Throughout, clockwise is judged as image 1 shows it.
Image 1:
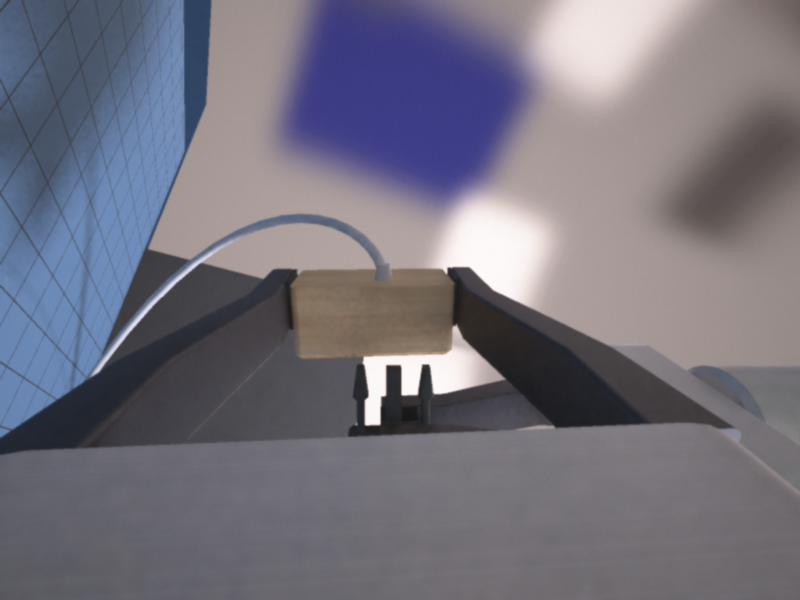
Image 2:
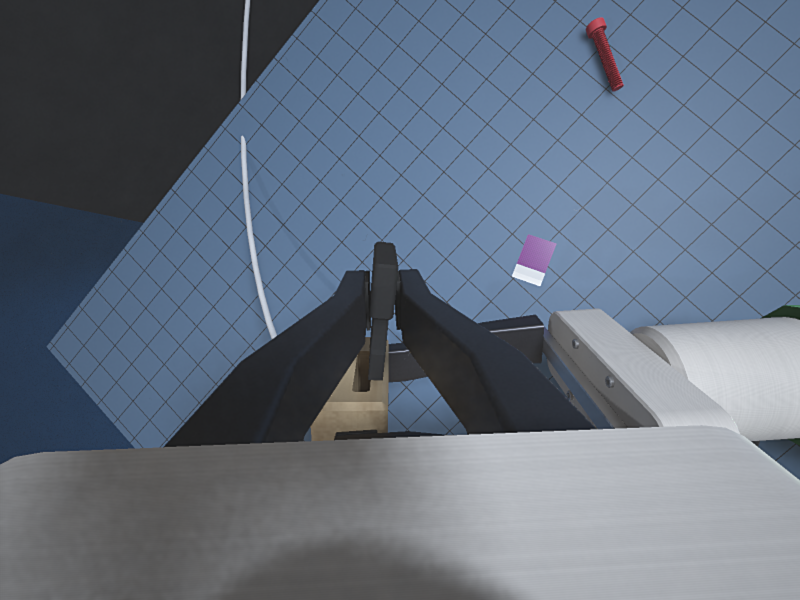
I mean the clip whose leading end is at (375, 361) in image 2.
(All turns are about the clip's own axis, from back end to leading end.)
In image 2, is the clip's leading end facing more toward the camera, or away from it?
away
